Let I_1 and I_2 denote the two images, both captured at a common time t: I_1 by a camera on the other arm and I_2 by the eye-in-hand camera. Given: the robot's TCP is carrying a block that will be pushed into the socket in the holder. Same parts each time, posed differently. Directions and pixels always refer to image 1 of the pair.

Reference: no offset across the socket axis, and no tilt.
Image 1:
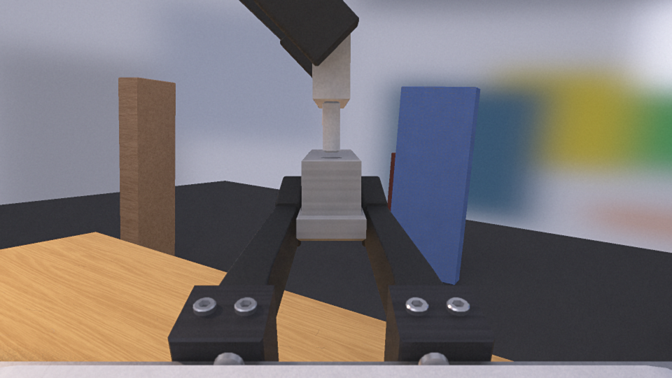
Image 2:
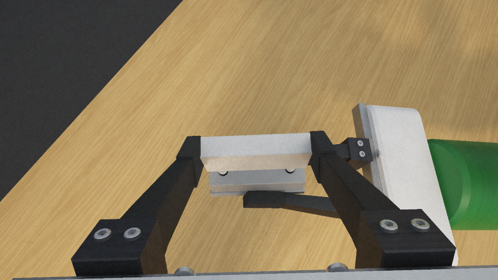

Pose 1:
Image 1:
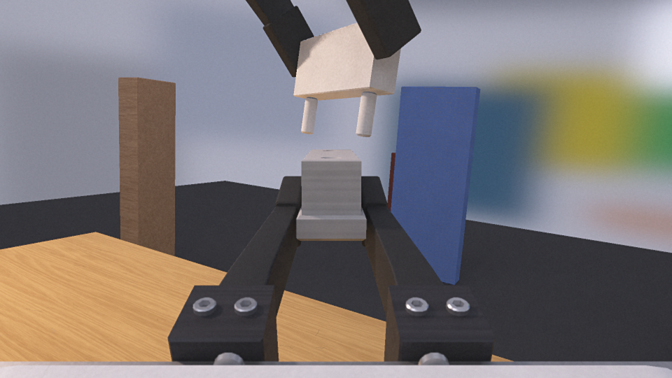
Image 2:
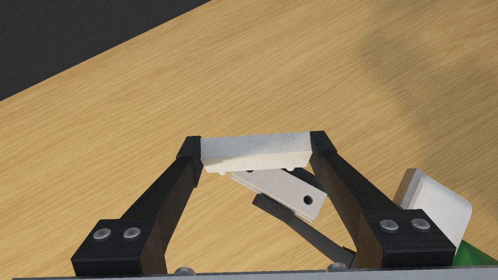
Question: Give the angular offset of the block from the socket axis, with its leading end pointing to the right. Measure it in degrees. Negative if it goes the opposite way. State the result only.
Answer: -8

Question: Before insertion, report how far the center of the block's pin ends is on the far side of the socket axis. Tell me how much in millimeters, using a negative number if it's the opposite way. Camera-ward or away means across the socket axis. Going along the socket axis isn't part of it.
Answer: +15.7

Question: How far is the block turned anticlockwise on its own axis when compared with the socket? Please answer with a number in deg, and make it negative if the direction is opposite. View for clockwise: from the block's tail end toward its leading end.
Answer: +32

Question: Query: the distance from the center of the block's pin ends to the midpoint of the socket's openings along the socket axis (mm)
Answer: 6.4 mm

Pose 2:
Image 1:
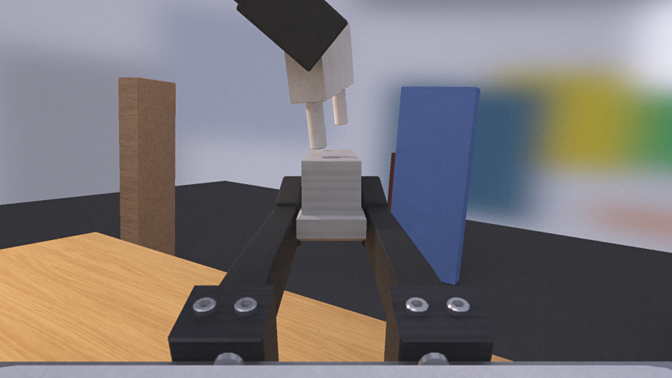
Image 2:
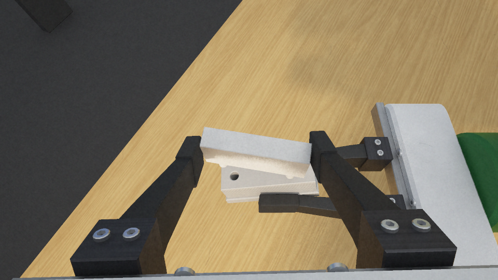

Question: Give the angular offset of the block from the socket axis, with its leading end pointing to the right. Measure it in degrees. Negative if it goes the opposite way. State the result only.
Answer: +5

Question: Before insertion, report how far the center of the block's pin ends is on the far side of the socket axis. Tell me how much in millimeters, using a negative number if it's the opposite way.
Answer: +4.8

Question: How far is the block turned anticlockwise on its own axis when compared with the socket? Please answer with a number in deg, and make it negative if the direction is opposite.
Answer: -12

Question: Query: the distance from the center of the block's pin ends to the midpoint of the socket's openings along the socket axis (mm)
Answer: 6.6 mm
